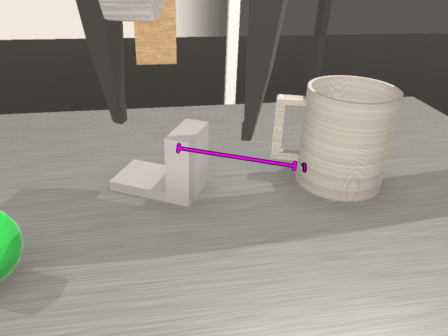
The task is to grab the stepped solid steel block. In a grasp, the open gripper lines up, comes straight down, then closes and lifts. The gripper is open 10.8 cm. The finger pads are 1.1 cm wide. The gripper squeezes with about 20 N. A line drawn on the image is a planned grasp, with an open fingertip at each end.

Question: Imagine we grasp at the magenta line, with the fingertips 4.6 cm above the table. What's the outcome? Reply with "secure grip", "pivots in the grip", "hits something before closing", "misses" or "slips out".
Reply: hits something before closing
